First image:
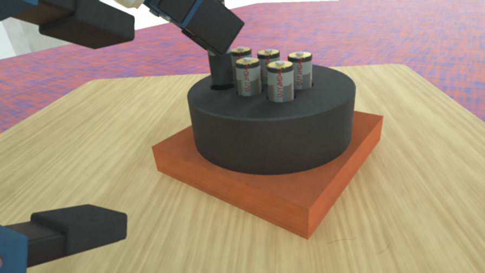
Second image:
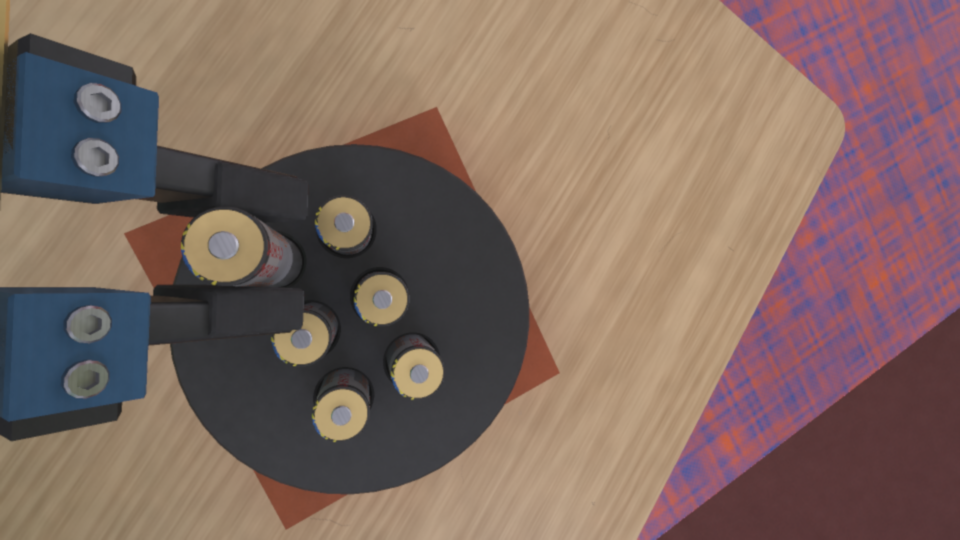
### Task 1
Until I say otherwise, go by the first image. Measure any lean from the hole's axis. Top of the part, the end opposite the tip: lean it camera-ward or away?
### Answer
Camera-ward
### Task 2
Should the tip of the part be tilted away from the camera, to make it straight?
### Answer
Yes
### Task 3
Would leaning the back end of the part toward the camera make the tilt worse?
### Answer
No
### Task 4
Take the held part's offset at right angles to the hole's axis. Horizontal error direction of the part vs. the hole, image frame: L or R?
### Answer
R
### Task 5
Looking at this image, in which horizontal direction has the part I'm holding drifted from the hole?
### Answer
To the right.
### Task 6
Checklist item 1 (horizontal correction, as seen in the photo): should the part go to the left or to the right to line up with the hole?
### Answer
Left
